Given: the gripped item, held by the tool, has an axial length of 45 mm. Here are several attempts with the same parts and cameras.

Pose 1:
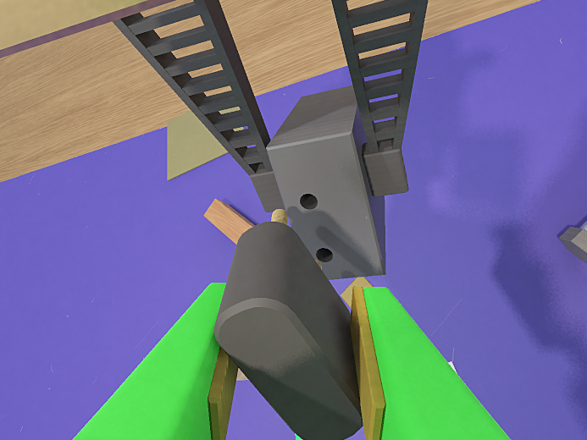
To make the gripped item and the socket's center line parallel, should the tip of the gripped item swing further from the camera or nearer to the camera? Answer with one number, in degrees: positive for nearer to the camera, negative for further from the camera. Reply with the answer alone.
+4

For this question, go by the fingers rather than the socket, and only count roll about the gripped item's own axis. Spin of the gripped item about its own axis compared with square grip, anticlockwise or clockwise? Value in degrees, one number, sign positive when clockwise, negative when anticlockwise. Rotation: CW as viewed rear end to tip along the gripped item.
-31

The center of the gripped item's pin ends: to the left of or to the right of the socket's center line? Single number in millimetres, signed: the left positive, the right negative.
+4

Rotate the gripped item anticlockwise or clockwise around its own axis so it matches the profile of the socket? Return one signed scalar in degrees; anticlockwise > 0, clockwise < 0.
-15

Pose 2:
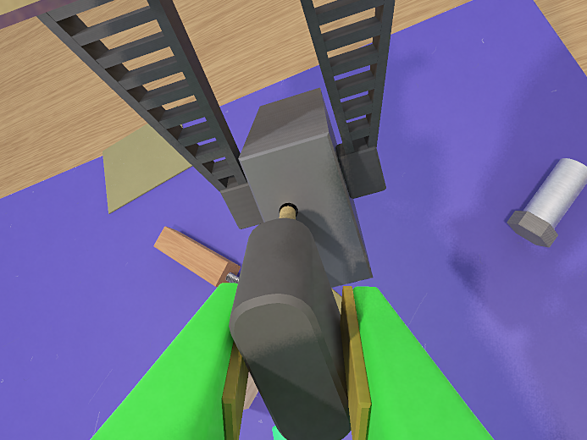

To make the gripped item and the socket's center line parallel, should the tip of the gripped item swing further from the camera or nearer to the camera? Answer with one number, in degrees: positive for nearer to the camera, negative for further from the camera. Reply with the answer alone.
0

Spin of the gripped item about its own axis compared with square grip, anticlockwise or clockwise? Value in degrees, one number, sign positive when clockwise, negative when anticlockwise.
-19

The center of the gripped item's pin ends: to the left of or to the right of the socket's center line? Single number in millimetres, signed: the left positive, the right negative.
0

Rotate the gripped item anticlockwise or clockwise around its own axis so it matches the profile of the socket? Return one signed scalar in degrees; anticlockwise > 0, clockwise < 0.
0

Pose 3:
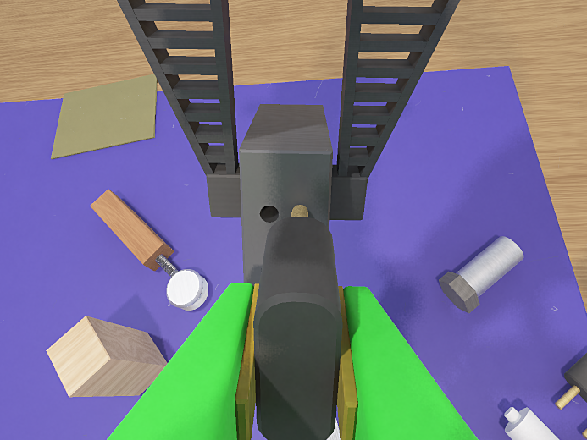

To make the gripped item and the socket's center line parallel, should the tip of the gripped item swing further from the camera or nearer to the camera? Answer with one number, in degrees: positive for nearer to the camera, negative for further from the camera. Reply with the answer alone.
-2

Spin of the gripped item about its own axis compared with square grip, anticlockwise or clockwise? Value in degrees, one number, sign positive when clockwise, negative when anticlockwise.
0

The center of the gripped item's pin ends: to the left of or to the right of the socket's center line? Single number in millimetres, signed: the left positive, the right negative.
-8

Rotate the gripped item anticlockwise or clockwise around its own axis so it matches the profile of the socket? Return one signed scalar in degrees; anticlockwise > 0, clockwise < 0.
0

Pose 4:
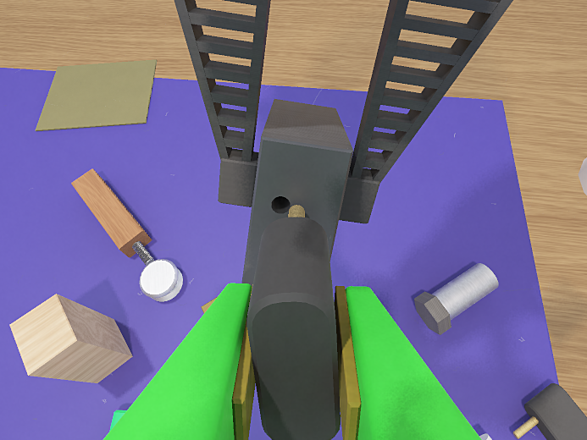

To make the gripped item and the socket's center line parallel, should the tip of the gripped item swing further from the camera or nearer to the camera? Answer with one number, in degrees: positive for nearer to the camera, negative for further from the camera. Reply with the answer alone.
-3

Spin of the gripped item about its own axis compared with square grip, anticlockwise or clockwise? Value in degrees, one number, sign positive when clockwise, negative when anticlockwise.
-5

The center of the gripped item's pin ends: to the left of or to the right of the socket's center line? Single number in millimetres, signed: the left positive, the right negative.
-7

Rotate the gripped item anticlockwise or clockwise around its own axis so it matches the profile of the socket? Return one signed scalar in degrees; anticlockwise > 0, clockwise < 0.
-13

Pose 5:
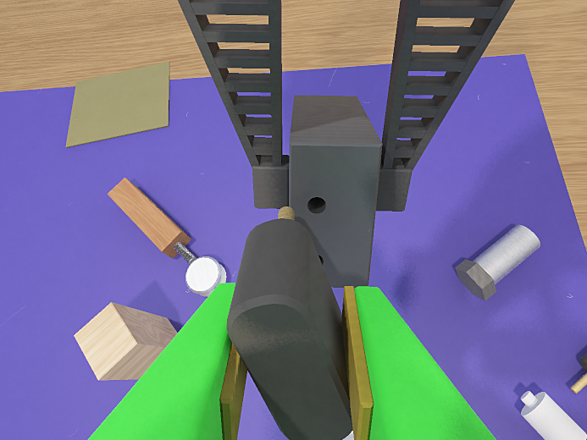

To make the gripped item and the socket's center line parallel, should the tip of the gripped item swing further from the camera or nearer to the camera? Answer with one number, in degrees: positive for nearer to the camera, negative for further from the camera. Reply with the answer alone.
0

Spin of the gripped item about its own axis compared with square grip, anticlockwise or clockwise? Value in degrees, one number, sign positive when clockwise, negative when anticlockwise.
-21

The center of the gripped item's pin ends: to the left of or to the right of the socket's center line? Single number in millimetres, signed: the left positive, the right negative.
+5

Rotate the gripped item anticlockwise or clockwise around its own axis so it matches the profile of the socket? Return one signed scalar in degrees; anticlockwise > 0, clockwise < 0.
-21

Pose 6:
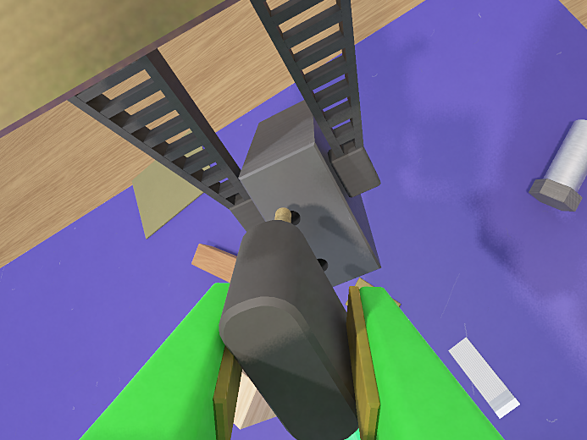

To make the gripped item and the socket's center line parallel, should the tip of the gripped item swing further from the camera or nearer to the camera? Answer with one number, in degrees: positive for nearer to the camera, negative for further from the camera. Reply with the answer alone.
0

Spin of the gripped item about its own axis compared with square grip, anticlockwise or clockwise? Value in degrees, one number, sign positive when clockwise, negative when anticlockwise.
-27

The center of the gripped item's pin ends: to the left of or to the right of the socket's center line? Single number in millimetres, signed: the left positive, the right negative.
+2

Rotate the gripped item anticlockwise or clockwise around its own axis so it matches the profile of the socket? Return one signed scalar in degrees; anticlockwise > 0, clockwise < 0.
+1

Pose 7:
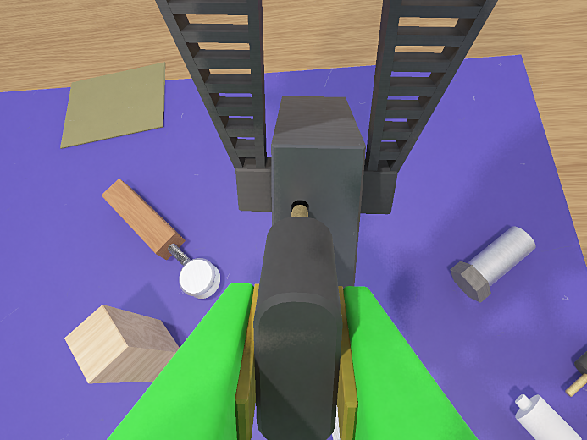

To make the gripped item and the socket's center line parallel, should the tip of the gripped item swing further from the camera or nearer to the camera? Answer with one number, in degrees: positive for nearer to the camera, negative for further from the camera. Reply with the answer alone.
0

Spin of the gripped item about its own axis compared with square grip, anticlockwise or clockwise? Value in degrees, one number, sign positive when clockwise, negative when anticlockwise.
0

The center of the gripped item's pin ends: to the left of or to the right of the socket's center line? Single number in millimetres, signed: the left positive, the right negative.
0

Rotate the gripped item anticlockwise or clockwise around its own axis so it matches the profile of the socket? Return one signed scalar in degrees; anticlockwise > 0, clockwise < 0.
0

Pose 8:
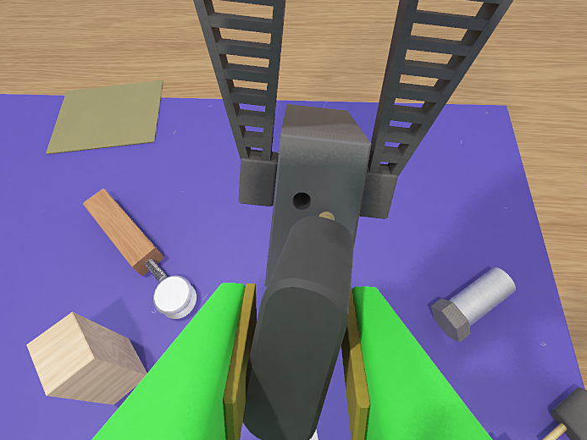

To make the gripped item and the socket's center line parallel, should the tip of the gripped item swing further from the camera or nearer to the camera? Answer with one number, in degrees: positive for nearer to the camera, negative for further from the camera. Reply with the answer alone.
0

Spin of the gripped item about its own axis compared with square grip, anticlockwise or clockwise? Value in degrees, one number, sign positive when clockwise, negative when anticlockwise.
+11

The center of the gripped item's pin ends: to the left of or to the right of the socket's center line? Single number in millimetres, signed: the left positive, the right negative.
-6

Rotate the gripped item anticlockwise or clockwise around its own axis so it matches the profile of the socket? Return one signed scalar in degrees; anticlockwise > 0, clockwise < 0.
+5
